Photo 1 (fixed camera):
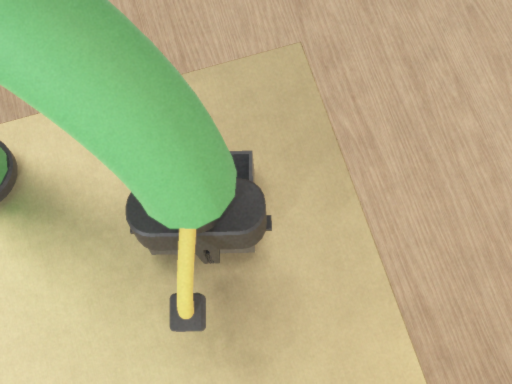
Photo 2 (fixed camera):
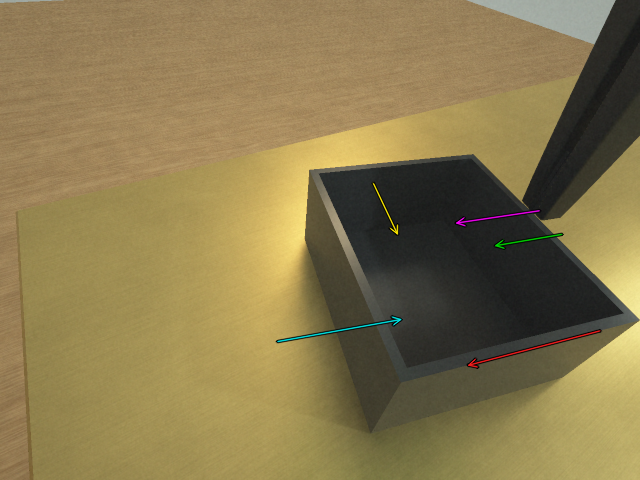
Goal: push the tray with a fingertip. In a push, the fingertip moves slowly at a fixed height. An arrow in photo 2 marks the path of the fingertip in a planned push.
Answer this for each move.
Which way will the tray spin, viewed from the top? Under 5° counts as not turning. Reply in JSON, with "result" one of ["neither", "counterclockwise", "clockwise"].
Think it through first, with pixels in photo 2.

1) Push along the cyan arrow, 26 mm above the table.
Center of mass: (427, 277)
Path: (277, 341) to (400, 319)
Looking along the push, its line passes 25 mm right of the center of mass.
Pushing on the right turns it counterclockwise.
Answer: {"result": "counterclockwise"}
